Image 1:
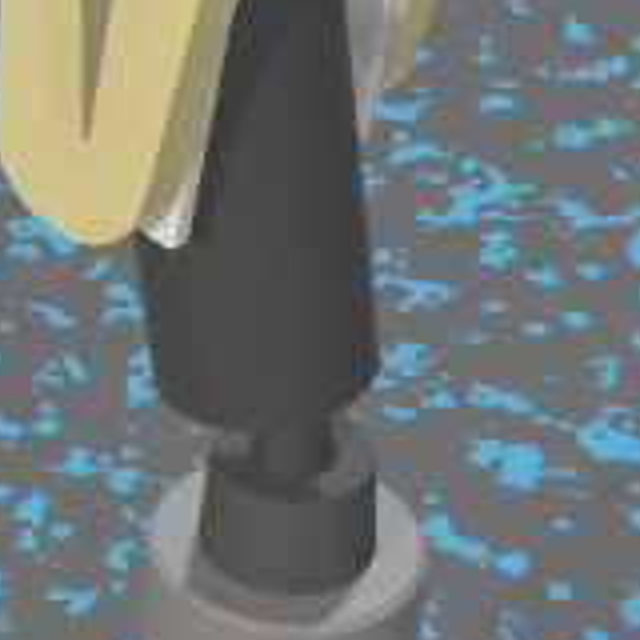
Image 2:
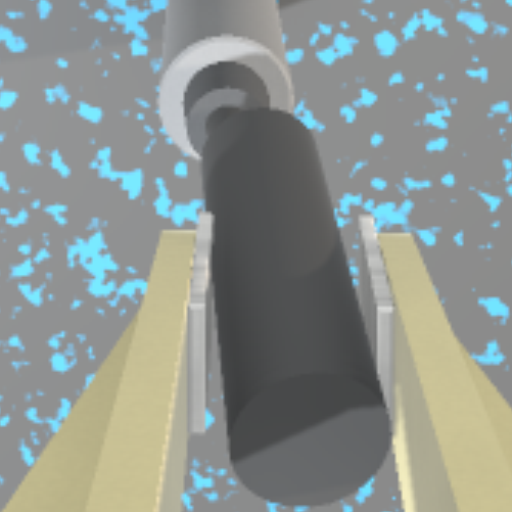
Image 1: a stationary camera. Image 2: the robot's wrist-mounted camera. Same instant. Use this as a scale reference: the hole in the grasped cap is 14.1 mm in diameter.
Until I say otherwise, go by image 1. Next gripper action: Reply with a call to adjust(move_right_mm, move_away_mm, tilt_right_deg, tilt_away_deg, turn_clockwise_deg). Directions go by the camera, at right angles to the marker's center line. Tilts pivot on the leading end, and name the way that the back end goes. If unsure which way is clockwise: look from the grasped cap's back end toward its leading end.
adjust(2.3, 3.4, 9, -2, 0)
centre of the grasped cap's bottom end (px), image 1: (266, 366)
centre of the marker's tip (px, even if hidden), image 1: (297, 390)
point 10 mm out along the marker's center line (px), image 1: (305, 275)
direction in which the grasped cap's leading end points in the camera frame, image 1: [0.14, 0.90, 0.41]
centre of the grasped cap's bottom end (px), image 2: (259, 159)
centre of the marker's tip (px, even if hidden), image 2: (228, 144)
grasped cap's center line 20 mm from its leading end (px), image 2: (278, 263)
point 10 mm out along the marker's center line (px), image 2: (230, 181)
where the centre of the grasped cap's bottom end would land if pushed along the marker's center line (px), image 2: (257, 143)
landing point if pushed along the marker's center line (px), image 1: (263, 416)
